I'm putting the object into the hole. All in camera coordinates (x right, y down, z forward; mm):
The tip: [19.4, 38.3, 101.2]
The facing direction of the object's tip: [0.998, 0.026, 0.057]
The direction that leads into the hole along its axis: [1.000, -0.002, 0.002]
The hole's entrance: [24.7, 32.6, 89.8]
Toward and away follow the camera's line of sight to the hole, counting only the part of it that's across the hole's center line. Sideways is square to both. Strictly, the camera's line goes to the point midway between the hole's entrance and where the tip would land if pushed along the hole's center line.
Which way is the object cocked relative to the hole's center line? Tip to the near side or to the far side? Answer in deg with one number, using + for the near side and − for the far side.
-3.6
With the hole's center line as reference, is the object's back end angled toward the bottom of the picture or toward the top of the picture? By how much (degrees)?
0.4 degrees up
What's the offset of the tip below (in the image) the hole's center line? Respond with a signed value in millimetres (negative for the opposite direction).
1
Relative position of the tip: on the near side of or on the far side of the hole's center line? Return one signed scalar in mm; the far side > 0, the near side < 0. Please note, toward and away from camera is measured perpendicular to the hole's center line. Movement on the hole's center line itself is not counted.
13
